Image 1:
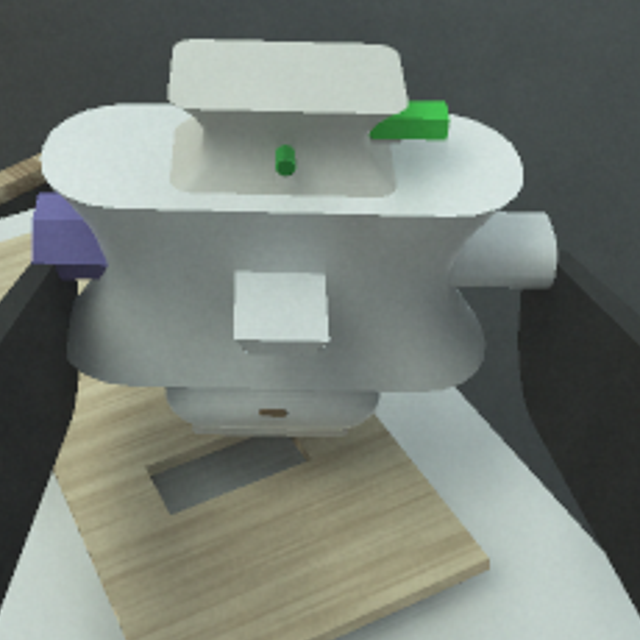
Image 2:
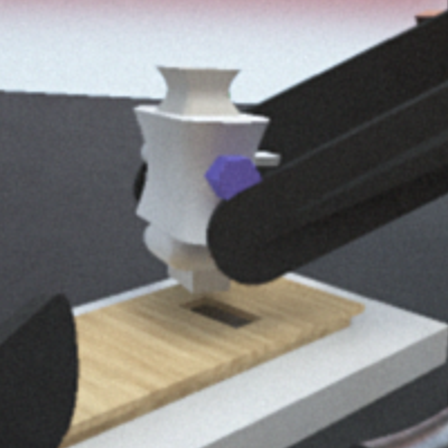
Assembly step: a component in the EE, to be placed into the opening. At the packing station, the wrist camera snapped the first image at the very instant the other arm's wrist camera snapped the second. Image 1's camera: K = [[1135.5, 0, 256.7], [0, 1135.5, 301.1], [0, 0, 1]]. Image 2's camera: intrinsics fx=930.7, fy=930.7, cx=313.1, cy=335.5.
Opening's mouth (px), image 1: [228, 463]
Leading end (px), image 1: [269, 410]
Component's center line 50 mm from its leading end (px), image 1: [284, 116]
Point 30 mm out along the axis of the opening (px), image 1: [206, 305]
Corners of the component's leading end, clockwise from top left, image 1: [198, 385], [339, 388], [342, 437], [195, 434]
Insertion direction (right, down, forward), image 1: [0.08, 0.78, 0.62]
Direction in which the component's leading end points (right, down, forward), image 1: [-0.03, 0.76, 0.65]
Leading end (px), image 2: [198, 282]
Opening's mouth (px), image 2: [220, 311]
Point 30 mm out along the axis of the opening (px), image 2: [220, 202]
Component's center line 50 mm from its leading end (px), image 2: [197, 90]
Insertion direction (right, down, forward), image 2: [-0.04, 0.92, 0.40]
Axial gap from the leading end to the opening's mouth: 6.4 mm
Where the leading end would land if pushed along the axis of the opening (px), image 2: [198, 305]
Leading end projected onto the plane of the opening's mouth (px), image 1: [272, 441]
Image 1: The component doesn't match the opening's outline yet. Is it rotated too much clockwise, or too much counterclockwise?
It's rotated too much clockwise.
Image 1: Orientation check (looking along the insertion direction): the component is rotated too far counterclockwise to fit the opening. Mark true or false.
False
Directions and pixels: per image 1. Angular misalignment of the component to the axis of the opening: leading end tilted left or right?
Left
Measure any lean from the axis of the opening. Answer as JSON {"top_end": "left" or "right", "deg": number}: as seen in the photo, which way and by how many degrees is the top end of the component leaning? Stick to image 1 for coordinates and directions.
{"top_end": "right", "deg": 6}
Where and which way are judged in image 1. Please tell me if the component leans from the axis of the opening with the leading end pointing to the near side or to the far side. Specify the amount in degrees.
Far side, 3°
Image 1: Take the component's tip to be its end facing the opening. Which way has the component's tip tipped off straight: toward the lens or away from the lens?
Away from the lens, by 3°.
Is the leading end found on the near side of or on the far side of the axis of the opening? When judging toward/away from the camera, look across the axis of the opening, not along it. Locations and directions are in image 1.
Far side
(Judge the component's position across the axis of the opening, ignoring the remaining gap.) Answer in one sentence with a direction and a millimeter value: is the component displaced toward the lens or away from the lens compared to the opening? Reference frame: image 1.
It is displaced 3.3 mm away from the lens.
